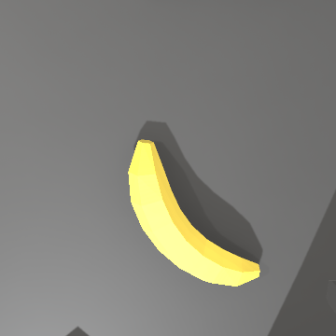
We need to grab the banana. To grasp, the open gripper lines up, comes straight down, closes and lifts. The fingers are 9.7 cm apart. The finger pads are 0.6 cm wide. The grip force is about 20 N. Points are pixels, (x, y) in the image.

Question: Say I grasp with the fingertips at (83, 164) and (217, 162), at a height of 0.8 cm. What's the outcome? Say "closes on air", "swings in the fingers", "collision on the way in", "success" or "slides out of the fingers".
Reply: success
